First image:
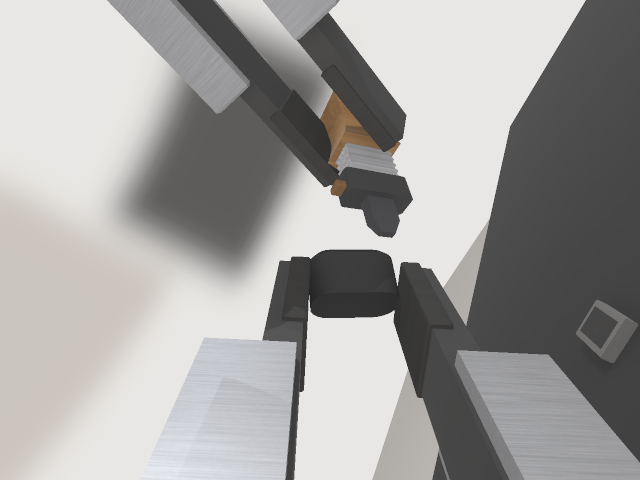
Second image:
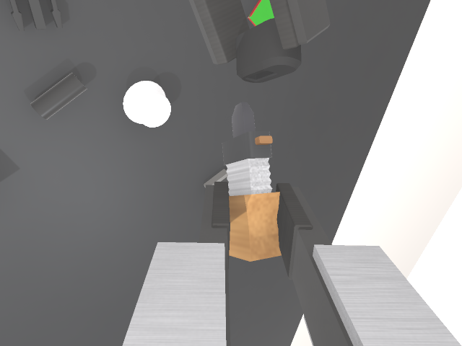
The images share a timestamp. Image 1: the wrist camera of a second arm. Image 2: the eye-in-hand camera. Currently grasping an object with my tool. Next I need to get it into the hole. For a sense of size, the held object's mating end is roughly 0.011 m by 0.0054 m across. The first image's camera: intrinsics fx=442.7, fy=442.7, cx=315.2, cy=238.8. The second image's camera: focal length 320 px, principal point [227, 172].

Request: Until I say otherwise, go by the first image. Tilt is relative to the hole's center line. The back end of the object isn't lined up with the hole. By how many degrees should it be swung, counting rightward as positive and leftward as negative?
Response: +4°
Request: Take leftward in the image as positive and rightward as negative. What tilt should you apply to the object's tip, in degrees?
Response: 4°
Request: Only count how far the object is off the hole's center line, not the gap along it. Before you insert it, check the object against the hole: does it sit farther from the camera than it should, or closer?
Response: Farther
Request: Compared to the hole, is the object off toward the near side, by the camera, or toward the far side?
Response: Toward the far side, 3 mm.
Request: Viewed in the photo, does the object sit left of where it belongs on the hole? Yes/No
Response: No
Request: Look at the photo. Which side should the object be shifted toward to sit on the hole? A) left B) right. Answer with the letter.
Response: A
